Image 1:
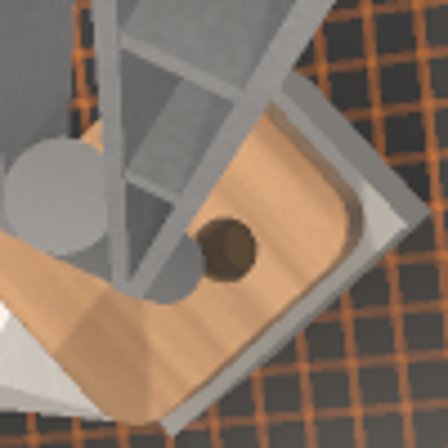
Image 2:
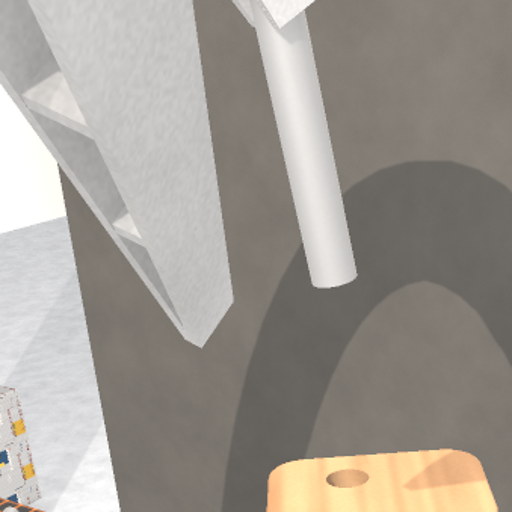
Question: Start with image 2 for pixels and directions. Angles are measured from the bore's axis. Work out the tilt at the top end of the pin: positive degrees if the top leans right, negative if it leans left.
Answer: -7.8°

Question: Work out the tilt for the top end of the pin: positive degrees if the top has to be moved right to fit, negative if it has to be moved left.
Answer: +7.8°

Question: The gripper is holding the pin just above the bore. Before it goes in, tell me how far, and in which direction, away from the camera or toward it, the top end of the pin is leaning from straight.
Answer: 3.2 degrees, toward the camera

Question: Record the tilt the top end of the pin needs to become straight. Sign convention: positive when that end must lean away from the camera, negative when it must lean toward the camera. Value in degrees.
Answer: 3.2°
